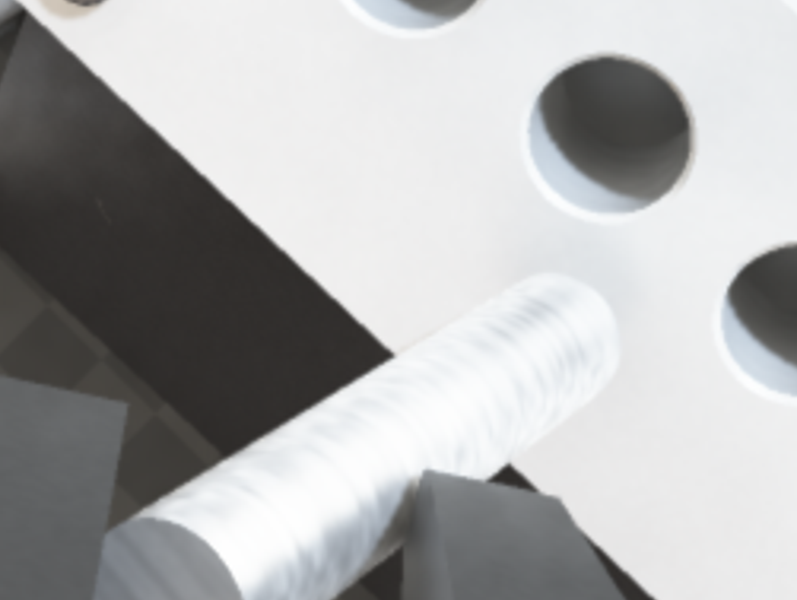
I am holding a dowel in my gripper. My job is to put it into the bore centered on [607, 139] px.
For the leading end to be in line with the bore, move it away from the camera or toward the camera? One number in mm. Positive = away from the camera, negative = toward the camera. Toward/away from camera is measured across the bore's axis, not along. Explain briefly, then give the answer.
Leading end at (556, 339), bore at (607, 139)
Gap along the axis ≈ 5.3 mm
Pushed straight in, it lands at (568, 310)
Its miss has a component of 173.1 px away from the camera
Scale that way ≈ 14.33 px/mm
Offset = 173.1 / 14.33 = 12.1 mm
Answer: -12.1

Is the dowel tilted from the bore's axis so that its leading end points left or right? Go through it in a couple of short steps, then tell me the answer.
Leading end at (556, 339)
30 mm back along its center line: (344, 484)
If it were straight, that would be at (471, 546)
The difference has a component of 141.4 px left
At about 19.06 px/mm, that's 141.4 / 19.06 = 7.4 mm
Its tail end leans asin(7.4 / 30) = 14° that way, so its leading end points right
Answer: right
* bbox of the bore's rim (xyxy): [527, 60, 689, 216]
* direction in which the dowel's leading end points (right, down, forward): [0.45, -0.22, 0.86]
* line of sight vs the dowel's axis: 27 deg
